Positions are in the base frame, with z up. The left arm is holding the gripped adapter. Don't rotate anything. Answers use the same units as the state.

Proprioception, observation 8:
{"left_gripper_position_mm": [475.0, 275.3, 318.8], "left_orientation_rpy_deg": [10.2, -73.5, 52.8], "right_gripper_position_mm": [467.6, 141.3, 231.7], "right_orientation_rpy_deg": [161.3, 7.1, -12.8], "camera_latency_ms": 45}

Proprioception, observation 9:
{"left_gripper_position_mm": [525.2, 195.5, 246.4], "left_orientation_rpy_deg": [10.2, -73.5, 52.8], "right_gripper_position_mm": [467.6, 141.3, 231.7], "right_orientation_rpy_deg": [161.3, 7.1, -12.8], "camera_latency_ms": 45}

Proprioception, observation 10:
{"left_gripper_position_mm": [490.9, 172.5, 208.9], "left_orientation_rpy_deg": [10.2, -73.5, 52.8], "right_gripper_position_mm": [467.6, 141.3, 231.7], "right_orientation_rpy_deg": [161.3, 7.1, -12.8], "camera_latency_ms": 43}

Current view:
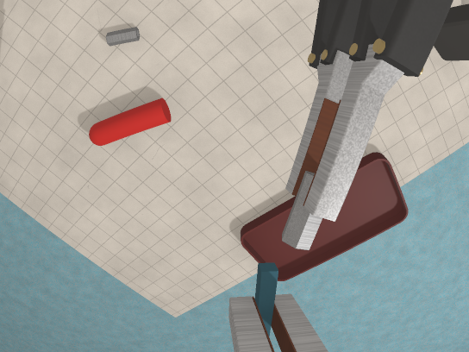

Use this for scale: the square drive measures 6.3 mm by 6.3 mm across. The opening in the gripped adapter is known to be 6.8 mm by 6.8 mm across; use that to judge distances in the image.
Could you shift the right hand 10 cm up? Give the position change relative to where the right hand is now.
[0.0, 0.0, 100.0]

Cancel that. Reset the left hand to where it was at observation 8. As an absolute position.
[475.0, 275.3, 318.8]
